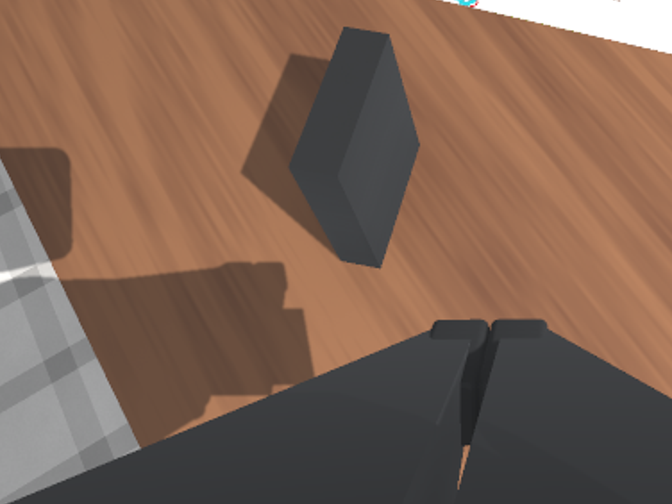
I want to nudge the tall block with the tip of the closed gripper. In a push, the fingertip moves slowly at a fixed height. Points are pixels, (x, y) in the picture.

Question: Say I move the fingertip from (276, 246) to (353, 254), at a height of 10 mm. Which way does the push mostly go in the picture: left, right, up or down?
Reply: right

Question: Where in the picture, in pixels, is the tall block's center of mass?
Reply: (363, 154)

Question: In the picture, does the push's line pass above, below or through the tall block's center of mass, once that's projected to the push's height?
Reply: Below it

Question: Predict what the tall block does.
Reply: It slides, and turns counterclockwise by about 25° (seen from above).
